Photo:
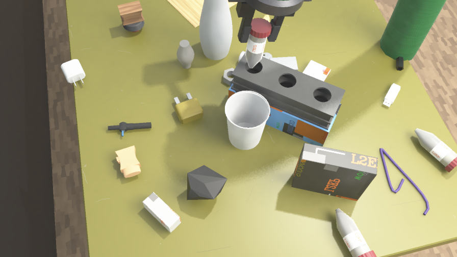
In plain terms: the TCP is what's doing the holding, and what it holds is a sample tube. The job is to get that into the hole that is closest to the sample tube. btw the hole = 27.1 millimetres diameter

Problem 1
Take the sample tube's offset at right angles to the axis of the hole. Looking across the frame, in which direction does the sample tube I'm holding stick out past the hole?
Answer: To the left.
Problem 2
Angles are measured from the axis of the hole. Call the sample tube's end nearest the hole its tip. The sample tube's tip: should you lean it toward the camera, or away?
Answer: away
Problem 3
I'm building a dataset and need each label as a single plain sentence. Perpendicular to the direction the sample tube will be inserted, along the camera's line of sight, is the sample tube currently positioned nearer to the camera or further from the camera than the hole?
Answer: It is positioned nearer to the camera.
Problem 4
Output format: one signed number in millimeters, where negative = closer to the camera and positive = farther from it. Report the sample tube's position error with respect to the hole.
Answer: -3.3
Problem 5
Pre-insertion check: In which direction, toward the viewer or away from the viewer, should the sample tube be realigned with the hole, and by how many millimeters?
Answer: Away from the viewer, 3.3 mm
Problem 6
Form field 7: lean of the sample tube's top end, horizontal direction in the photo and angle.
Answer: Right, 5°
